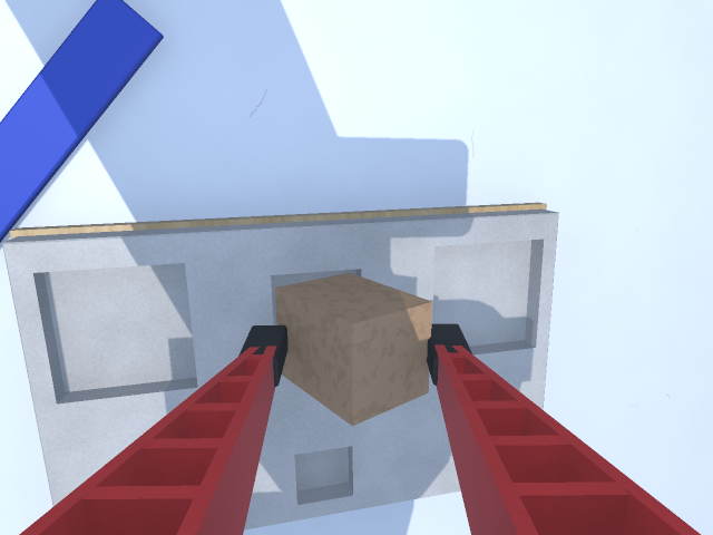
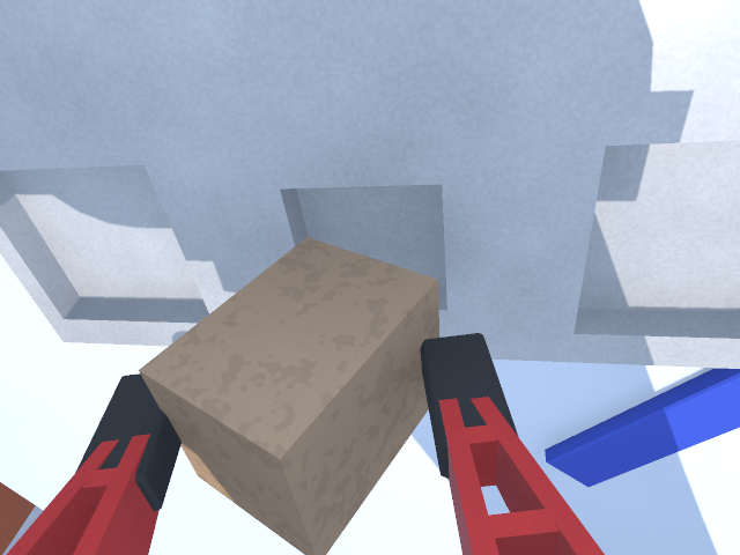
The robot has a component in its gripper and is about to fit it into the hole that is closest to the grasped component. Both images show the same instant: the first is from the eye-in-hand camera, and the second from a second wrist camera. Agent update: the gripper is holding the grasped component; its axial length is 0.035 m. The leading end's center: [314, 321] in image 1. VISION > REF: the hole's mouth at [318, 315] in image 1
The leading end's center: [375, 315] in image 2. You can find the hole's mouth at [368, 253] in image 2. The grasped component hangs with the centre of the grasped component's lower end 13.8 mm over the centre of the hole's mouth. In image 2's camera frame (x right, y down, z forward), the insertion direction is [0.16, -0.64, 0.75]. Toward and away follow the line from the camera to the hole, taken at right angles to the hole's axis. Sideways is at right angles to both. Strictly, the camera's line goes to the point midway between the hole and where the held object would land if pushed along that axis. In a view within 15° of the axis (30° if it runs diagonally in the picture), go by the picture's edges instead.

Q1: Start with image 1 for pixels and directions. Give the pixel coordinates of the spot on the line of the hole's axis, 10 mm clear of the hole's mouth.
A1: [323, 325]
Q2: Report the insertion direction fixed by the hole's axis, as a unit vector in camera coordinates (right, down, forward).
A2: [-0.22, -0.23, 0.95]
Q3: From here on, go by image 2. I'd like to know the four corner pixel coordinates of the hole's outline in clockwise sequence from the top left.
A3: [279, 189], [441, 184], [447, 310], [311, 307]
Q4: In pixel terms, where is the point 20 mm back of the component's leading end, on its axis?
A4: [301, 394]
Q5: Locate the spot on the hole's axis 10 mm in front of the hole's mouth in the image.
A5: [359, 287]
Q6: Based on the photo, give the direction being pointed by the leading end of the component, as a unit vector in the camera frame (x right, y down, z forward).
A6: [0.57, -0.55, 0.61]
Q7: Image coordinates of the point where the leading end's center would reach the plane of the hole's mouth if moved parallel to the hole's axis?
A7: [386, 266]
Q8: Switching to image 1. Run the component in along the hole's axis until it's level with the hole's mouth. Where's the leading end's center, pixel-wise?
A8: [308, 306]
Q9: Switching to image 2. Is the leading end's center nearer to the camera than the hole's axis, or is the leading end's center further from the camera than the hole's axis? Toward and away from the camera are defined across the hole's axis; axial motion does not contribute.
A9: further
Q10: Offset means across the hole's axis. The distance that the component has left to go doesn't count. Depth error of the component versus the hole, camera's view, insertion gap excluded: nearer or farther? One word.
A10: farther
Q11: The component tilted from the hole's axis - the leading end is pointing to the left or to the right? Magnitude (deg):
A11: 24 deg right
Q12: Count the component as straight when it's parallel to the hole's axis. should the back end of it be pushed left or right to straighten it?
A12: right
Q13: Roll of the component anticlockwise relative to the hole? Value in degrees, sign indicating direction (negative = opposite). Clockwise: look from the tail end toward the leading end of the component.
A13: -1
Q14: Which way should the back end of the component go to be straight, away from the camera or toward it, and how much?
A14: Toward the camera, 7 degrees.
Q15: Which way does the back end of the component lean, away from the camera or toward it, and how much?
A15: Away from the camera, 7 degrees.
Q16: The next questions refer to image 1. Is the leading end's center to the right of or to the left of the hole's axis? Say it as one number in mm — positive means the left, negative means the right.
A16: +1.8
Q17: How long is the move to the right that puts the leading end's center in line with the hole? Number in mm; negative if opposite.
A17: +1.8
